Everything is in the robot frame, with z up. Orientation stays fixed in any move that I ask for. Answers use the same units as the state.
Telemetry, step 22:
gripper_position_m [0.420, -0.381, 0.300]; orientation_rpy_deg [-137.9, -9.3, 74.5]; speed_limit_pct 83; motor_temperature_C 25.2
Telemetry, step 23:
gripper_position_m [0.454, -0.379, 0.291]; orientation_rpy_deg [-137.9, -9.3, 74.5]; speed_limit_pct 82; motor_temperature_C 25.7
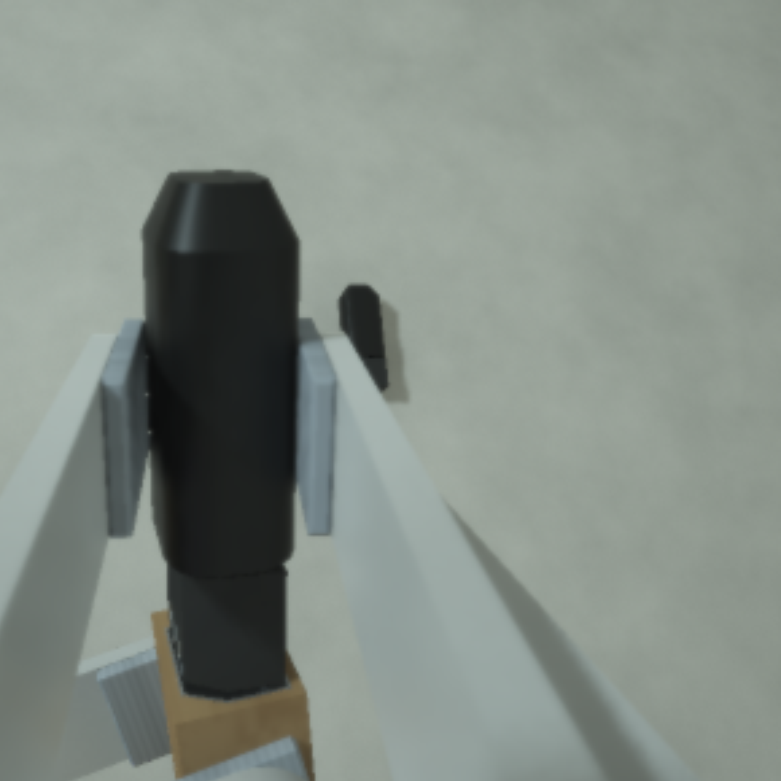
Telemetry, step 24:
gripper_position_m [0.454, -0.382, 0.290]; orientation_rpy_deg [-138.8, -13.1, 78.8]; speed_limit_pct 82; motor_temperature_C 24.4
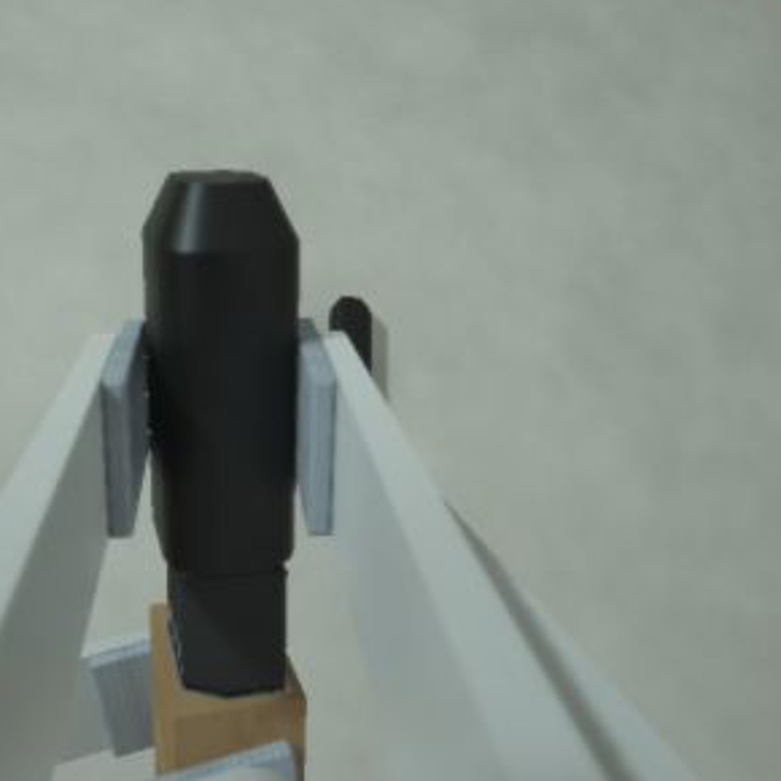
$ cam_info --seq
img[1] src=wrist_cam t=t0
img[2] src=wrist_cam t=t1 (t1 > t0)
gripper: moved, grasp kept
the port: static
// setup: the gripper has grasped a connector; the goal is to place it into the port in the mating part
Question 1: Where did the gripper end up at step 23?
[0.454, -0.379, 0.291]
